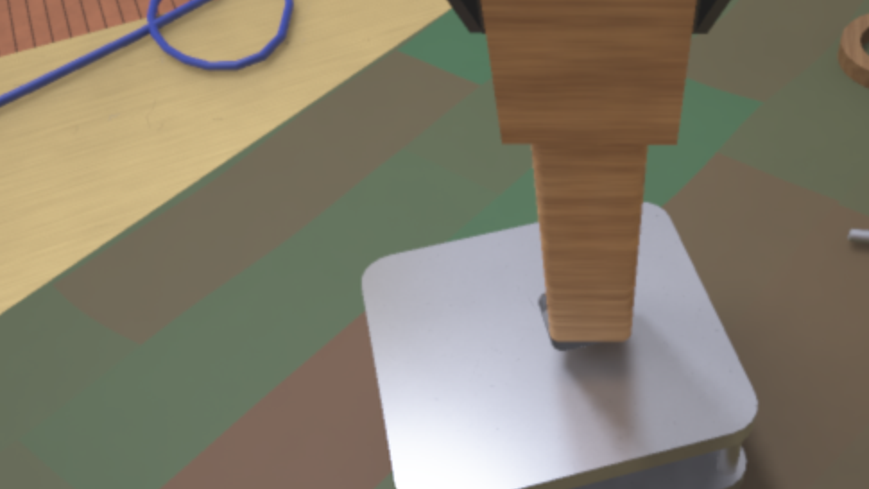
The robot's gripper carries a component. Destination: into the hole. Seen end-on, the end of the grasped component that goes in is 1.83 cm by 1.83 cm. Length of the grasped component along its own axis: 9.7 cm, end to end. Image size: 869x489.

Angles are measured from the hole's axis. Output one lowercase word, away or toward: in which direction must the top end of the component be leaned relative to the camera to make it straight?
away
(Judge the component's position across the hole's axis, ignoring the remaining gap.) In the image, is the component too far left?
No
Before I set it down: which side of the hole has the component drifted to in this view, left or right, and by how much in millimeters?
Right, 1.7 millimeters
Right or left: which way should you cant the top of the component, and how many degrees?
Left, 2 degrees
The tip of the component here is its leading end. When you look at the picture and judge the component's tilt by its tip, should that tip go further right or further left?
The tip should go further right.
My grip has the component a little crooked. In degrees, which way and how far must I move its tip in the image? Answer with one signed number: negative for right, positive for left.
-2°
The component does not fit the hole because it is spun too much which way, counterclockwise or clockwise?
clockwise
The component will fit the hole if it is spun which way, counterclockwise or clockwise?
counterclockwise
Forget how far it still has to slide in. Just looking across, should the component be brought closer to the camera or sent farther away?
farther away
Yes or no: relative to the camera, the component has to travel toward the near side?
No
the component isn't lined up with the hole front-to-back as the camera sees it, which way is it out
forward, toward the camera
